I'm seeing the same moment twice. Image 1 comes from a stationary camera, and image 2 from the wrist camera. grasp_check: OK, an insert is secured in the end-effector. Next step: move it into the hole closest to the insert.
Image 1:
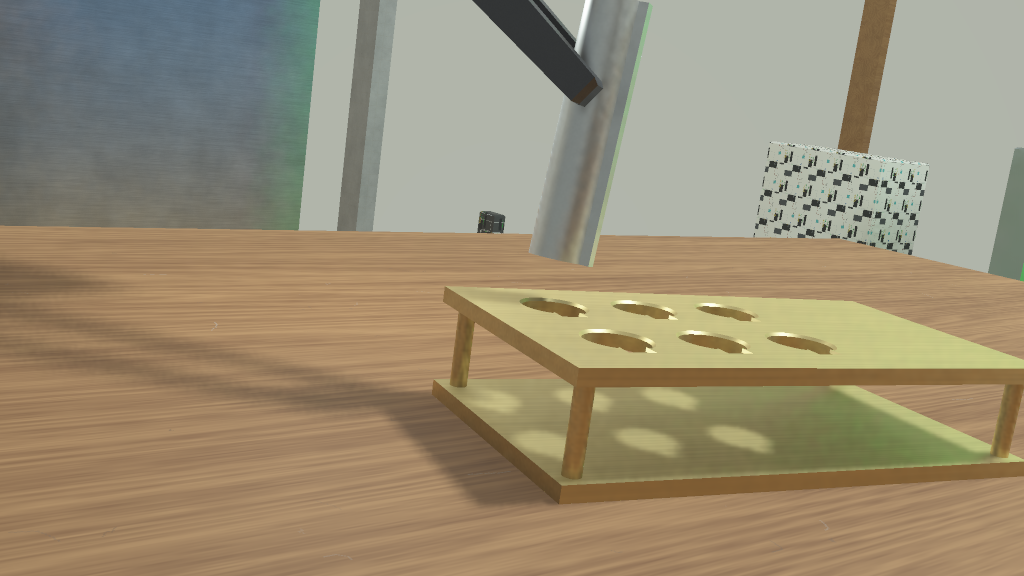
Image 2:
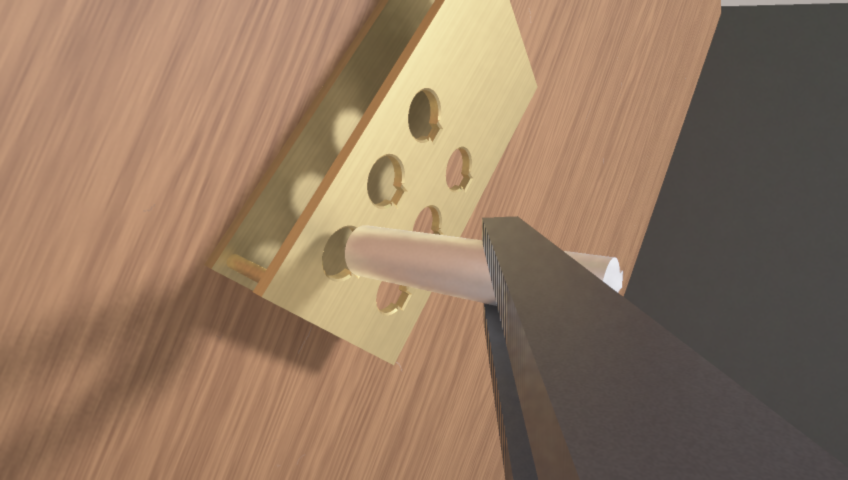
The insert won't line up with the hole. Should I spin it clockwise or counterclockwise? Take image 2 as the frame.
Spin it 41.8° clockwise.
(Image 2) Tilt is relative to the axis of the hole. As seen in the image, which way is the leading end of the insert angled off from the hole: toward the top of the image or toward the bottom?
bottom
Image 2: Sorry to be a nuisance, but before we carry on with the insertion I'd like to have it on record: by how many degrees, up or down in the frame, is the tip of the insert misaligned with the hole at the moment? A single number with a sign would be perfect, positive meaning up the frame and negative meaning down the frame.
-8.0°
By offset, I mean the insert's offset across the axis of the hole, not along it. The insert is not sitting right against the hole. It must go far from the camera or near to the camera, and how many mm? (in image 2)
Far from the camera, by 5.8 mm.
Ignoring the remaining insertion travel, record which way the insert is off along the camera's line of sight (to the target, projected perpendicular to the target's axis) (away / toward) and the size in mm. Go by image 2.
Toward, 5.8 mm
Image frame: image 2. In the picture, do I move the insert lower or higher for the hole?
Move it lower in the picture.
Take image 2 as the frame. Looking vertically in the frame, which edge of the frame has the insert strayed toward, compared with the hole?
The top edge
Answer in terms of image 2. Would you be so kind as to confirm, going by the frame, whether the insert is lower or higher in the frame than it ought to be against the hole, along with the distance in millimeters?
Higher, 3.1 mm
